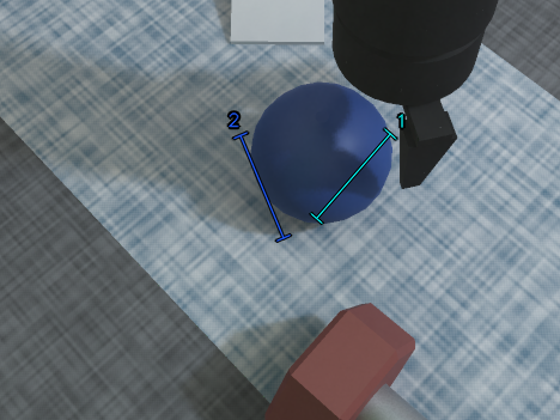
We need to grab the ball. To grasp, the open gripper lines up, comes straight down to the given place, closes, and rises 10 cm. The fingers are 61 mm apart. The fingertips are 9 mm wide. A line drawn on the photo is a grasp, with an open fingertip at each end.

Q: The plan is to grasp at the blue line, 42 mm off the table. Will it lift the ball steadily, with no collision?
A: No
